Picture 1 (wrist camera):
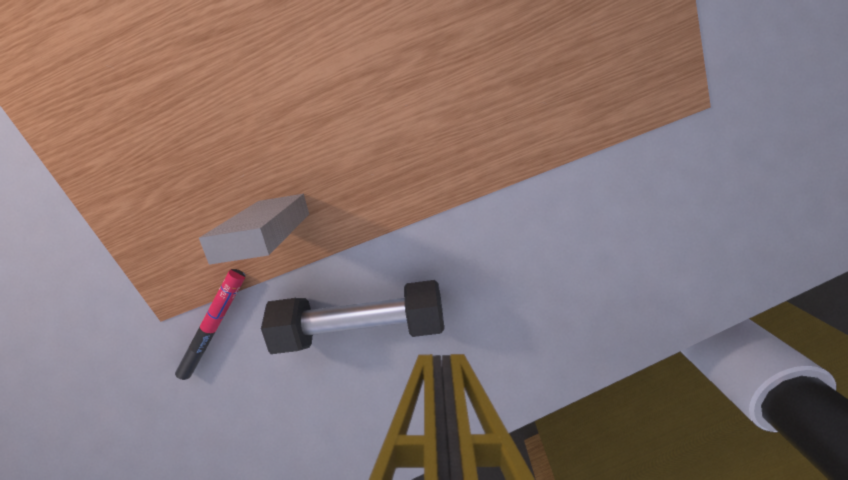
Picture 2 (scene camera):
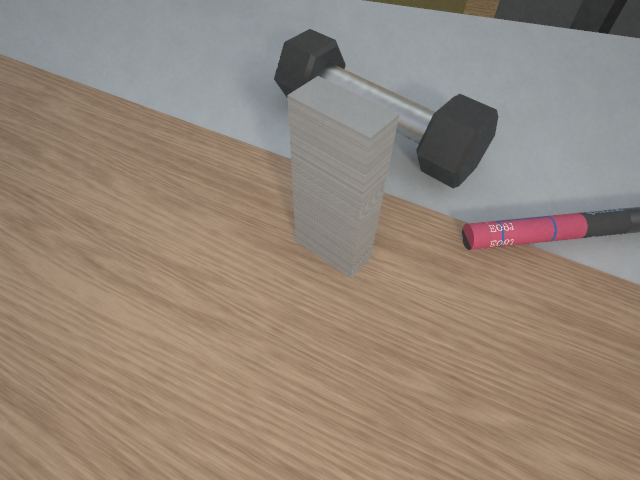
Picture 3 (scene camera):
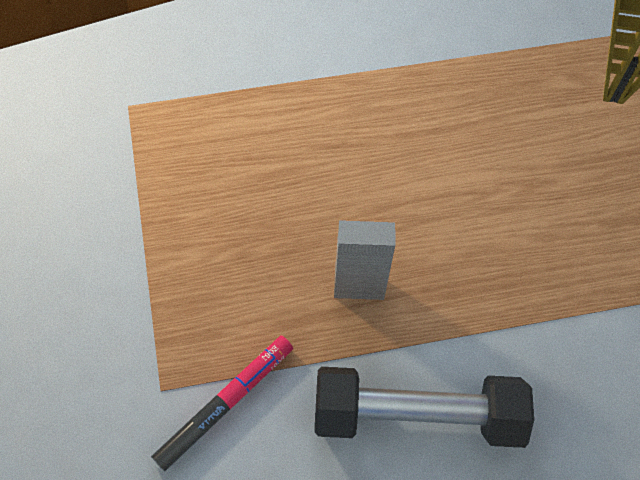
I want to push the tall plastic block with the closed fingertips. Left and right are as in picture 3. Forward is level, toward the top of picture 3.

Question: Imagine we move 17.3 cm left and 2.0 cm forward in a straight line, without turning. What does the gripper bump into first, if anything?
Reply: Nothing
